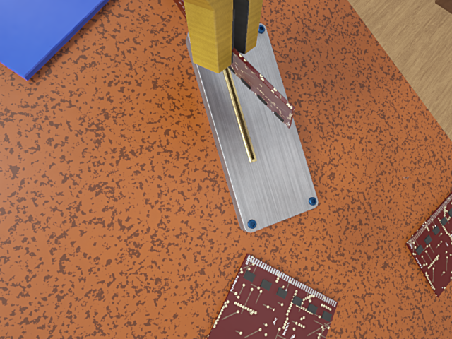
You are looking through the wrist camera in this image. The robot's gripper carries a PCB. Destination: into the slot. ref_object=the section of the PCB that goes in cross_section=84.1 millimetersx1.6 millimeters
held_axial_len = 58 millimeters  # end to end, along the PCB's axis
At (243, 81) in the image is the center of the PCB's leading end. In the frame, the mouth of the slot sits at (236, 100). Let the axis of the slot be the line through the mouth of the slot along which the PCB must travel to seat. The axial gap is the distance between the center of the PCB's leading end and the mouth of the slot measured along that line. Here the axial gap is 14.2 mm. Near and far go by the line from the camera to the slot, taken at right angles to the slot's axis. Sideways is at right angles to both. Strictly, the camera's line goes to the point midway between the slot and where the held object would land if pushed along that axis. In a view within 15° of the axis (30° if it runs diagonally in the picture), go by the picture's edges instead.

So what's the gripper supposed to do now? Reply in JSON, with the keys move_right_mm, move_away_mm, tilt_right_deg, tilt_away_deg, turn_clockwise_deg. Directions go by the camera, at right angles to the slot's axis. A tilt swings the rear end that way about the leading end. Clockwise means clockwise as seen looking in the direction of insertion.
{"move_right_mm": 4.8, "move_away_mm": -5.8, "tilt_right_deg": 17, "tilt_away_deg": 27, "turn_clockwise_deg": 27}

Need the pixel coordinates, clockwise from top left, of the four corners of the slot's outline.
(218, 45), (220, 44), (254, 156), (251, 157)

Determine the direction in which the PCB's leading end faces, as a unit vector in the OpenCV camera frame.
[0.22, -0.03, 0.98]

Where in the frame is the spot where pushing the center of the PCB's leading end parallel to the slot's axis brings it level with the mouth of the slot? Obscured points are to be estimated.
(235, 90)
